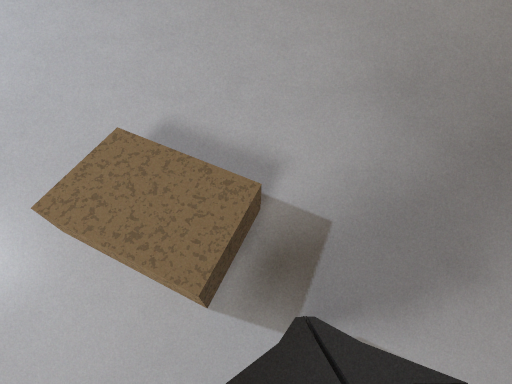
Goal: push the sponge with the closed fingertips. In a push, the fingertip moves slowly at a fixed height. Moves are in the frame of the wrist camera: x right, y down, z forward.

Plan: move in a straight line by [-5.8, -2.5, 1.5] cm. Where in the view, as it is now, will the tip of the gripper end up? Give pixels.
[178, 262]

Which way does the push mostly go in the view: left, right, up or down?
left

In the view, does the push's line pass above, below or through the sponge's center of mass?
Below it

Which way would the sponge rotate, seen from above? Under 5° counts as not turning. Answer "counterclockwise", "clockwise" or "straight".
clockwise

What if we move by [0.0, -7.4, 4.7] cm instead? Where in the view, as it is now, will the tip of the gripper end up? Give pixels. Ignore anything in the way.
[290, 165]

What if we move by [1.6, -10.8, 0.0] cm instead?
[341, 75]
